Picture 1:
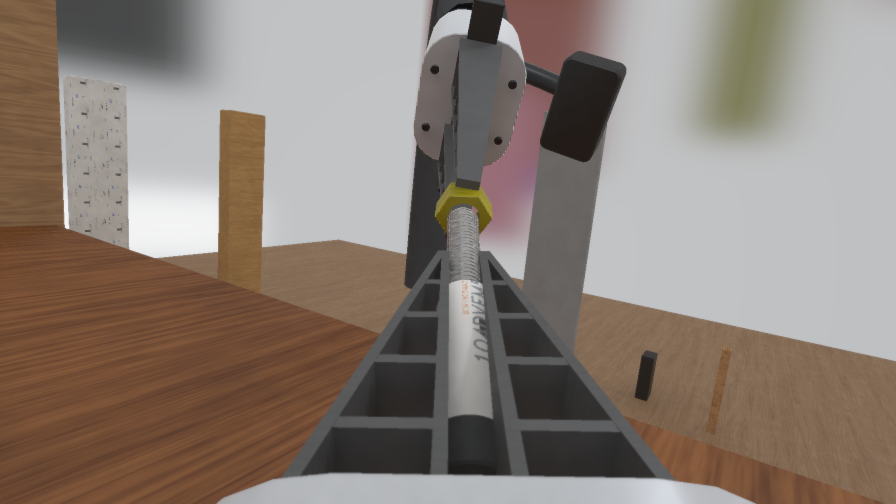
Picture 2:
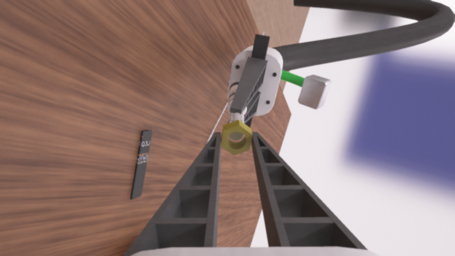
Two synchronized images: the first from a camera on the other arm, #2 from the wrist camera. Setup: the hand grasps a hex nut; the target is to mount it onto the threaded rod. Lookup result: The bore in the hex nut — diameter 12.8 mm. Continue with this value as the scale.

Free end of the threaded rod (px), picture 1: [462, 220]
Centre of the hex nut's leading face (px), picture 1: [463, 218]
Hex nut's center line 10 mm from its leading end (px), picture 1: [464, 204]
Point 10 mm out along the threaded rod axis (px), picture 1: [462, 207]
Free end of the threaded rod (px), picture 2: [236, 133]
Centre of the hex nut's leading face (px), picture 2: [236, 134]
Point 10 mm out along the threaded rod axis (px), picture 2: [235, 140]
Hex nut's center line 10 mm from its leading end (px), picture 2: [236, 140]
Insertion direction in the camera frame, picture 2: [0.05, -0.43, 0.90]
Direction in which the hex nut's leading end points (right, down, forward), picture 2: [0.00, -0.40, 0.92]
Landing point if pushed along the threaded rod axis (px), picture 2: [236, 132]
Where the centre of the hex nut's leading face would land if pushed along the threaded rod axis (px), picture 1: [463, 220]
